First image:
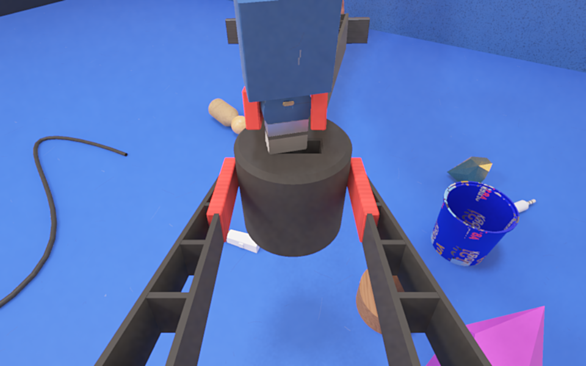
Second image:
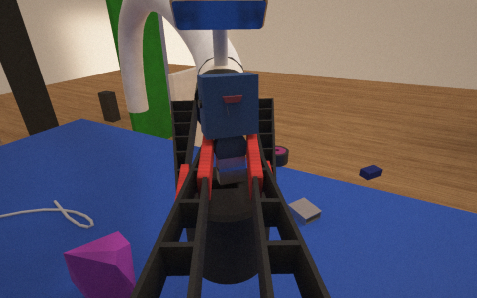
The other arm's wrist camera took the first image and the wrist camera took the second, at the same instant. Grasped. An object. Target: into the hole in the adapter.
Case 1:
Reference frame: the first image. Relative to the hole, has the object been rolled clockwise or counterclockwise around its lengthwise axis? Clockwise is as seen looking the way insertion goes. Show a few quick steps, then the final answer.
Across its tip, its midline runs from (268, 148) to (303, 143)
Matched to the hole, that would run from (268, 145) to (304, 146)
So it's rolled about 13° counterclockwise
Final answer: Counterclockwise

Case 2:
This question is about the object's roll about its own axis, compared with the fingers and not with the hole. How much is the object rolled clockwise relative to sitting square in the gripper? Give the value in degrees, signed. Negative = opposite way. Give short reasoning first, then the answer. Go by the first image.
Across its tip, its midline runs from (268, 148) to (303, 143)
Square in the fingers, that would run from (268, 145) to (304, 146)
So it's rolled about 15° counterclockwise
Final answer: -15

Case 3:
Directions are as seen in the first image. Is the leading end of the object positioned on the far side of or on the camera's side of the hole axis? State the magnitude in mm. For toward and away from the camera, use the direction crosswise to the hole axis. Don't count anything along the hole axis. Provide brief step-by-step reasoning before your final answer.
The first image: tip at (286, 145), hole at (299, 145)
The second image: tip at (231, 180), hole at (221, 183)
Let g be the gap along the axis, d the offset away from the first image's camera, and s the offset to the right in the first image
s ≈ -5.1 mm
In the first image it looks -0.2 mm out along the axis: 0.81 g + 0.59 d + 0.01 s = -0.2
In the second image it looks 1.2 mm out along the axis: 0.82 g - 0.58 d + 0.01 s = 1.2
Solving: g = 0.7 mm, d = -1.2 mm
Final answer: Camera's side, 1.2 mm

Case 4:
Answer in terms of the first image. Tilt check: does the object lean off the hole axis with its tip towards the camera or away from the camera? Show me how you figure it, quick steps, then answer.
If it were straight, the object would be seen about 54° from end-on
It's seen about 47° from end-on
Its tail end leans 54 - 47 = 7° towards the camera, so its tip points away from the camera
Final answer: Away

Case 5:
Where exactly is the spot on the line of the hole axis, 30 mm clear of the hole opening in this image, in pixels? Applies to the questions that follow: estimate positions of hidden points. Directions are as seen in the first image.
(301, 68)

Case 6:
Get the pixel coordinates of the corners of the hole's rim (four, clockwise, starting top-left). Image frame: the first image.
(278, 138), (320, 138), (321, 152), (278, 152)

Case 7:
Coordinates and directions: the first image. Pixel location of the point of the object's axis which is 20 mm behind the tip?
(286, 101)

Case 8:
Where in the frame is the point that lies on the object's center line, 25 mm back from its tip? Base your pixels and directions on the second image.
(229, 135)

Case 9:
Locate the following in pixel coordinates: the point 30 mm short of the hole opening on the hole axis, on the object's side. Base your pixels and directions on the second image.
(219, 130)

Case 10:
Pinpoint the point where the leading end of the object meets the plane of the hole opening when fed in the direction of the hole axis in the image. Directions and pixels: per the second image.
(231, 181)

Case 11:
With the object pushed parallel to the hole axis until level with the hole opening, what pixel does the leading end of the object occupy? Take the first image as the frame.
(286, 147)
